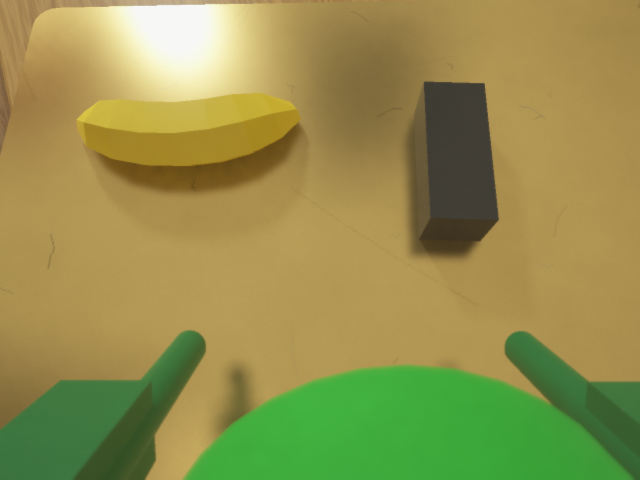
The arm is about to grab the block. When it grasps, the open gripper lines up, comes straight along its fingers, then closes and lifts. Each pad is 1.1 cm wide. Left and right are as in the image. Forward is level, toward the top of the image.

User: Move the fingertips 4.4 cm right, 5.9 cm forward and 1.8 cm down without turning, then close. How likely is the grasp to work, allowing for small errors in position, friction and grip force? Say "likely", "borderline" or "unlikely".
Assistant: borderline

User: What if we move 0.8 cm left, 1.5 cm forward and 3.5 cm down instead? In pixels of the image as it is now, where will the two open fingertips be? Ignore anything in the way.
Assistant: (208, 320) and (445, 321)

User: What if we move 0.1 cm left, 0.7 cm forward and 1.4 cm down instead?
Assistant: (213, 330) and (483, 331)

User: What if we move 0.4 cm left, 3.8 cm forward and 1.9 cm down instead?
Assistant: (216, 252) and (461, 252)

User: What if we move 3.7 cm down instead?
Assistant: (228, 359) and (469, 360)
